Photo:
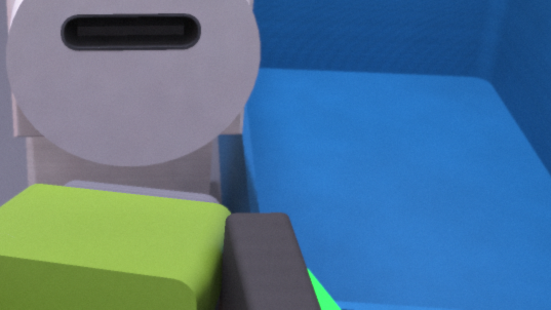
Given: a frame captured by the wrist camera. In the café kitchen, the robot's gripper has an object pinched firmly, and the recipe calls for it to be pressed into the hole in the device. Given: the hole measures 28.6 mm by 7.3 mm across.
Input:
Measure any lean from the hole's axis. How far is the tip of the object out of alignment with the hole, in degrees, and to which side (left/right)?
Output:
13 degrees, right

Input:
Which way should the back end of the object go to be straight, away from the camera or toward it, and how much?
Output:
Away from the camera, 24 degrees.

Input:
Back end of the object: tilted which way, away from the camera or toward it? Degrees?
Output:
Toward the camera, 24°

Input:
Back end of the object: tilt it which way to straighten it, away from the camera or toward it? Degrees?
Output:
Away from the camera, 24°

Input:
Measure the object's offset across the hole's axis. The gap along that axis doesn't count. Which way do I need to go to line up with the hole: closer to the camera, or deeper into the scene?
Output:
Closer to the camera.

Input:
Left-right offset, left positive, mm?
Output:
2.1 mm

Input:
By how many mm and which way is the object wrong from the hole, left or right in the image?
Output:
2.1 mm left

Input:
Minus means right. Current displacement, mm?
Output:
2.1 mm
